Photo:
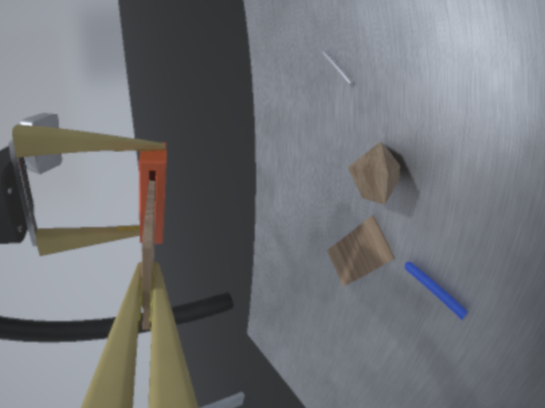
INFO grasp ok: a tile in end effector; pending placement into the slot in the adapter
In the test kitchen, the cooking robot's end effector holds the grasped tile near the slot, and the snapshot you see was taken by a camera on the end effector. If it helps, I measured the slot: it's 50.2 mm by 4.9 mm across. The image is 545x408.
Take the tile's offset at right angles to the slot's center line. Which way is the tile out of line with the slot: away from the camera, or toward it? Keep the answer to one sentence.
It is out of line away from the camera.

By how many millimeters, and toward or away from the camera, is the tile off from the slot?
5.4 mm away from the camera.

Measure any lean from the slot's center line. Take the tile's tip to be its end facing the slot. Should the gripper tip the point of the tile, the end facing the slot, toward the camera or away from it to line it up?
Toward the camera

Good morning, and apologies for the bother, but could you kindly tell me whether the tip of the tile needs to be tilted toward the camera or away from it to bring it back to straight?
Toward
